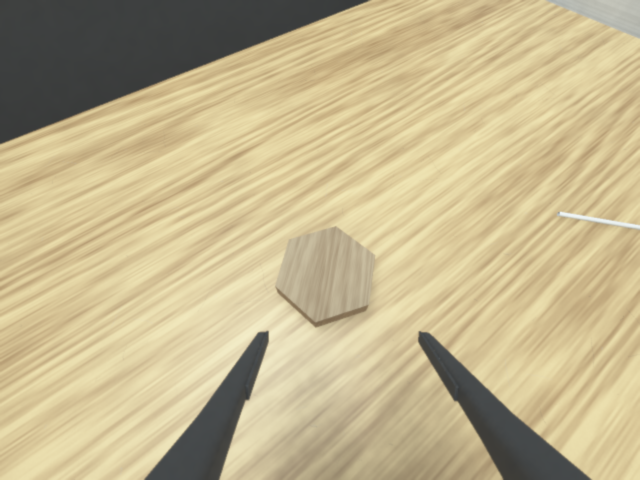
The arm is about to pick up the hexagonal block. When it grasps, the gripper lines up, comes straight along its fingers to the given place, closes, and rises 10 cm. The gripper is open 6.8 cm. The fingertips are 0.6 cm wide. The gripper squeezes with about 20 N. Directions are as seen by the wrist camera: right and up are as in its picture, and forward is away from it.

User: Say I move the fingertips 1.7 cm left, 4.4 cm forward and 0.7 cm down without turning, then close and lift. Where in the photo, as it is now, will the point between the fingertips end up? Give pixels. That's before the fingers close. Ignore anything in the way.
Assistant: (309, 324)

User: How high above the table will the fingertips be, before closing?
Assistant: 1.8 cm

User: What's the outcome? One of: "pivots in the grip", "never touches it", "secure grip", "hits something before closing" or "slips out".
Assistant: never touches it
